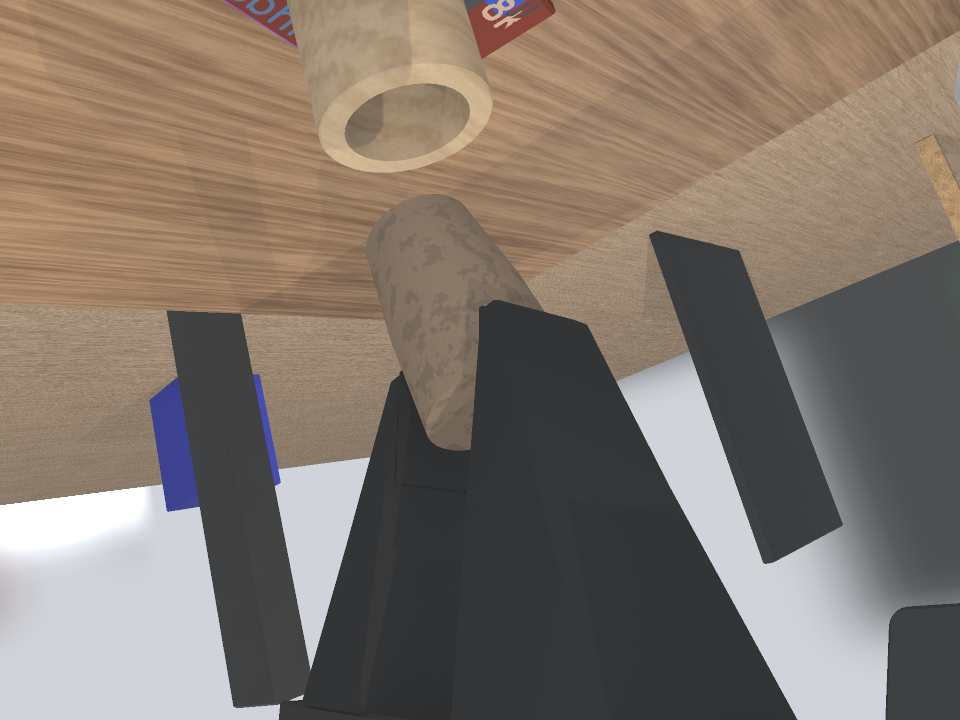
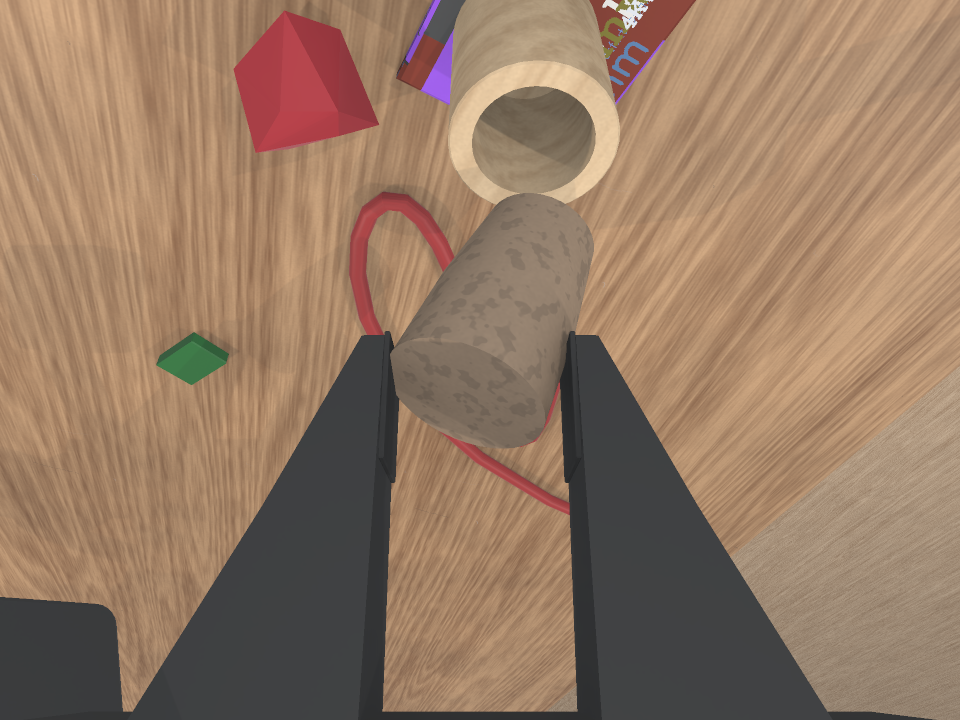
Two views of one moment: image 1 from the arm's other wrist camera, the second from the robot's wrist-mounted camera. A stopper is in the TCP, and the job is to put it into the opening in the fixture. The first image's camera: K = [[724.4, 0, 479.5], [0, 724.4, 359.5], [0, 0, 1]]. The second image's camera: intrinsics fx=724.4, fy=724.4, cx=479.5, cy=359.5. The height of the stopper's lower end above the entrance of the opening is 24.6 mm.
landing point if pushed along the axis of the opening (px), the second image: [533, 160]
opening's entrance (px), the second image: [533, 143]
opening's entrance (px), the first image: [408, 125]
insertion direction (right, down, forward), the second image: [0.00, -0.77, 0.64]
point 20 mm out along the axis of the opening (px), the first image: [432, 216]

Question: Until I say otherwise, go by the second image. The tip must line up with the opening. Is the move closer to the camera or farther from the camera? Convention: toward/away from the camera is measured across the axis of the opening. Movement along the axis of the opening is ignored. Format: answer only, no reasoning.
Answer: closer

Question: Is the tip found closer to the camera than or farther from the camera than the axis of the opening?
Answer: farther
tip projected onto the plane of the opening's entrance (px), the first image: [389, 124]
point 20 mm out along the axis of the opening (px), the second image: [538, 205]
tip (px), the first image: [419, 238]
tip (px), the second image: [539, 239]

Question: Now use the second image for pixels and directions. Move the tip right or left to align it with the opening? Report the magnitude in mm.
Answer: right, 0.3 mm
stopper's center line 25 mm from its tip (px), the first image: [471, 339]
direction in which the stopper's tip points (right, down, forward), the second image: [0.35, -0.73, 0.58]
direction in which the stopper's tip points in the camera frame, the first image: [-0.39, -0.76, 0.52]

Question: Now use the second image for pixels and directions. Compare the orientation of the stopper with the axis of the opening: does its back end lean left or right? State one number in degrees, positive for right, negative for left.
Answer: -21
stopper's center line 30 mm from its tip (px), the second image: [482, 357]
